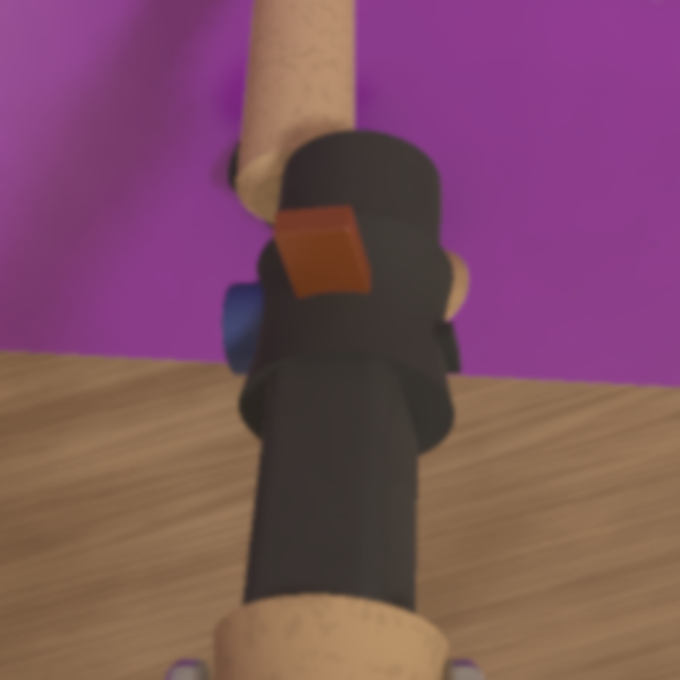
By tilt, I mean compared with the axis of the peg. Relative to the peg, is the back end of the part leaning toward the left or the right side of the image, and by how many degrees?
Toward the left side, 3 degrees
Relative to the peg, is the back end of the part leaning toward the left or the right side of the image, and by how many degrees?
Toward the left side, 3 degrees
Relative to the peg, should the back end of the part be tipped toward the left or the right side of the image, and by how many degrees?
Toward the right side, 3 degrees
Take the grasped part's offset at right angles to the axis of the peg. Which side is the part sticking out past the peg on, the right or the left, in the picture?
right
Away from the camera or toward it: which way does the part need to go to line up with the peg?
away
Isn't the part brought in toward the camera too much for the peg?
Yes
